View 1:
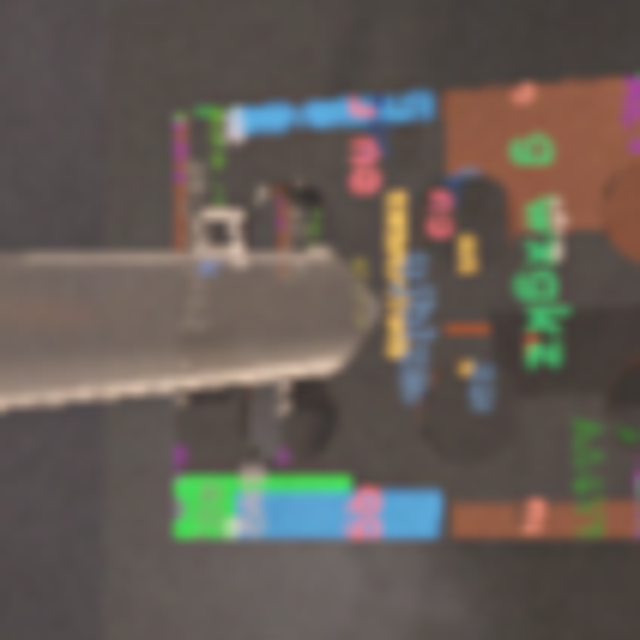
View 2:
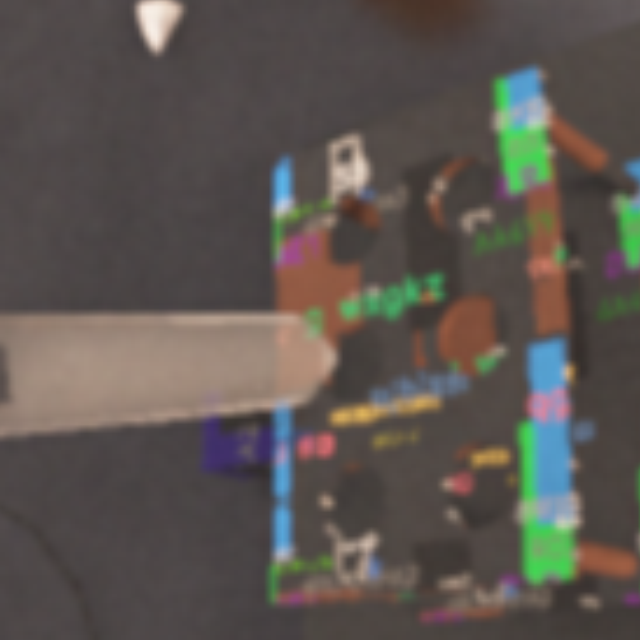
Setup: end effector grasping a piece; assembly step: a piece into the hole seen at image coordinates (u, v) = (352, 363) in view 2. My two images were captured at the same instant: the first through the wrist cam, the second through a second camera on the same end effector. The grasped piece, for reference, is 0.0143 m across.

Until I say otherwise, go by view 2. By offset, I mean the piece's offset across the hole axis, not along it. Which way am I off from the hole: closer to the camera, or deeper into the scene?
Closer to the camera.
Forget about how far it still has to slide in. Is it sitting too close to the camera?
Yes
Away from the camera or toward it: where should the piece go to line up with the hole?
Away from it
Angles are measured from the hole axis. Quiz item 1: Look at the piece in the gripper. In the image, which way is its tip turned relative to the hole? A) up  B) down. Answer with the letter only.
A
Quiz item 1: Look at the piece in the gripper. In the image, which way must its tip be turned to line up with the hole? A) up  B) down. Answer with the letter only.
B
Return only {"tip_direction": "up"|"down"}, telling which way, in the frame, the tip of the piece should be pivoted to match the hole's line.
{"tip_direction": "down"}
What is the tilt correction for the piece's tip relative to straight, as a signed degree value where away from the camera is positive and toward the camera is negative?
-12°
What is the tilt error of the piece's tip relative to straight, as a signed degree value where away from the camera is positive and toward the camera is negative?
+12°
